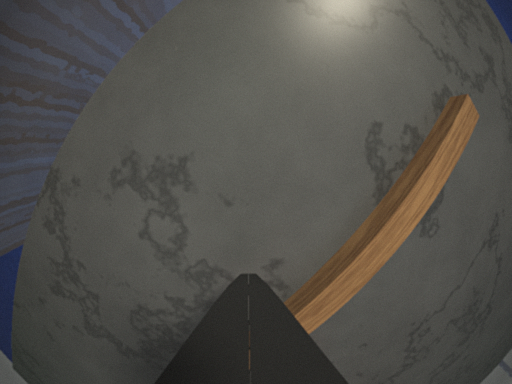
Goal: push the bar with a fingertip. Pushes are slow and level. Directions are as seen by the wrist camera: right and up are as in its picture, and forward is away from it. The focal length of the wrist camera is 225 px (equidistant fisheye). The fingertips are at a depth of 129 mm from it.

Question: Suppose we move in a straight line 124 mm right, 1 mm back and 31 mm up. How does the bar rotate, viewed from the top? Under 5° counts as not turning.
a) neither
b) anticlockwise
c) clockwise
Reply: a

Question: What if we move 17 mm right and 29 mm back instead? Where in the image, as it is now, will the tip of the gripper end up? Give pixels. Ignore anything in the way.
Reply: (280, 298)

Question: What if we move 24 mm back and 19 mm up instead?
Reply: (246, 258)

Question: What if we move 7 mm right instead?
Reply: (260, 277)
